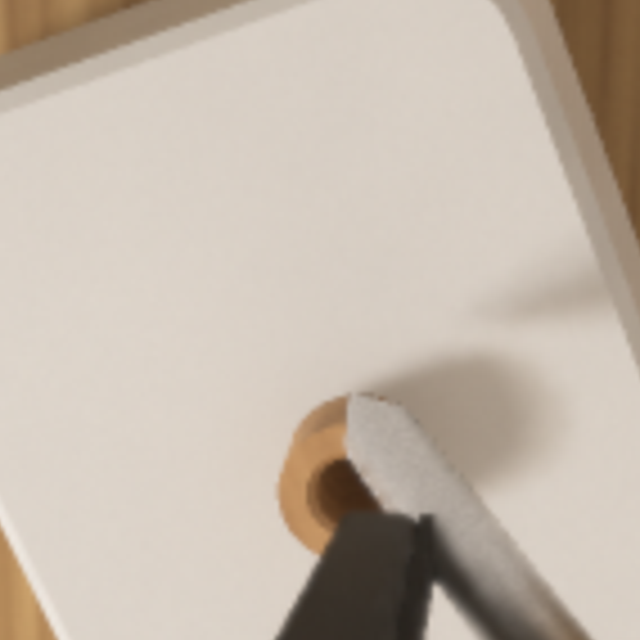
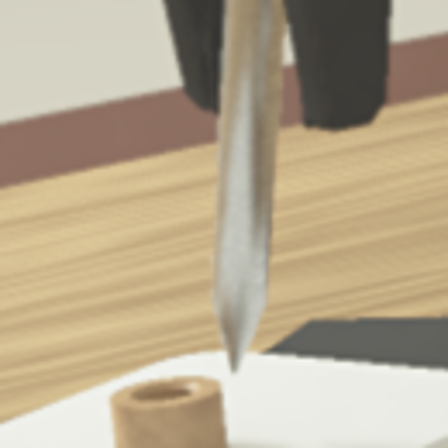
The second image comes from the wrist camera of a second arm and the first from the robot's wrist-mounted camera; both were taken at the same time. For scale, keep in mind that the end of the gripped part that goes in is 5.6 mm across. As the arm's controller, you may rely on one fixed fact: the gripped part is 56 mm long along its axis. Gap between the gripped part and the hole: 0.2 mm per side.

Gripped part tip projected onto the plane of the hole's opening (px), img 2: (234, 374)
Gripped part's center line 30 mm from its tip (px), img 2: (251, 91)
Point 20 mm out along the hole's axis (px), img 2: (142, 189)

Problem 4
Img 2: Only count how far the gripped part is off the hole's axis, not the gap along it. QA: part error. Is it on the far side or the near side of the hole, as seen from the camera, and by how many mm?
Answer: Far side, 3.2 mm

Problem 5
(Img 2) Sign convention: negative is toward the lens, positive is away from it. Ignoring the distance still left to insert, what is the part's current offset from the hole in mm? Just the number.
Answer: 3.2
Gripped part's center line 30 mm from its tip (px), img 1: (474, 560)
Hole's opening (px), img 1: (353, 495)

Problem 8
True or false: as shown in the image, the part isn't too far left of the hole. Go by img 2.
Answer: True
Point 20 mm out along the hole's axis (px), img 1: (325, 606)
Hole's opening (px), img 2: (165, 391)
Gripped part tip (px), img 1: (353, 399)
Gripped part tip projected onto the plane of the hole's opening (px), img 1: (354, 398)
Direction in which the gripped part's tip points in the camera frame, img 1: [-0.37, -0.36, 0.86]
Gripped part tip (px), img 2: (234, 371)

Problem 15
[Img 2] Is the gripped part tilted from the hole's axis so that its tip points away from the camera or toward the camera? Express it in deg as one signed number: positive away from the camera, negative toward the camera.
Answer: 18.6
